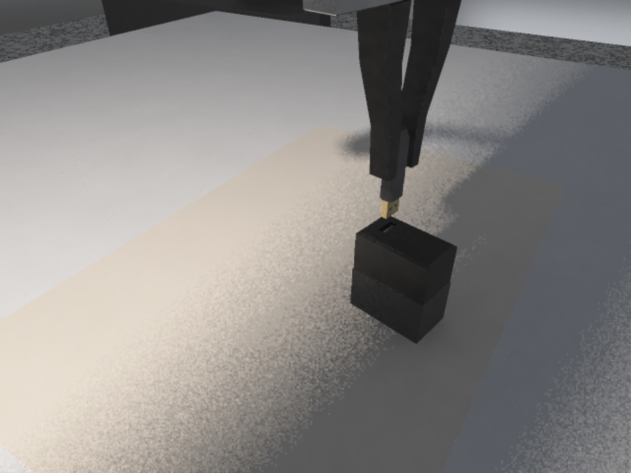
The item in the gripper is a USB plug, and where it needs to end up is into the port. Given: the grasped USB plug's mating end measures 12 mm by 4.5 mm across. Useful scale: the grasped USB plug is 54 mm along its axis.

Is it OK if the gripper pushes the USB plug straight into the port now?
Yes. It's lined up and straight, so slide it straight in.
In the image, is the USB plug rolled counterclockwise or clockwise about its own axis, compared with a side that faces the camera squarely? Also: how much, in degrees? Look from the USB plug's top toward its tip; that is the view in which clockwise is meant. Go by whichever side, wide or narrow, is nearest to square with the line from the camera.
clockwise, 32.9°
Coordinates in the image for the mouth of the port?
[387, 227]
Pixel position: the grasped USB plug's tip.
[389, 213]
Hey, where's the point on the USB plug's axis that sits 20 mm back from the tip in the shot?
[392, 184]
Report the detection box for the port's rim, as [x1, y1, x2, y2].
[377, 221, 396, 233]
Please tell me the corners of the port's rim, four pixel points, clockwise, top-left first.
[377, 229], [390, 221], [396, 224], [384, 233]
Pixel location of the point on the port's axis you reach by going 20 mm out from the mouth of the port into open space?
[390, 199]
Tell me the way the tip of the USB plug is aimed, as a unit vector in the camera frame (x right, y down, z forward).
[0.00, 0.81, 0.58]
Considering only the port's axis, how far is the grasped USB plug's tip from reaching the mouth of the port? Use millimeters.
10 mm
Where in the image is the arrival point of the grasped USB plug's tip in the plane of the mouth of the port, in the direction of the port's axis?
[387, 227]
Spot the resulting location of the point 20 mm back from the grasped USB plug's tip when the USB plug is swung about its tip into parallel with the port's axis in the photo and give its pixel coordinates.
[392, 184]
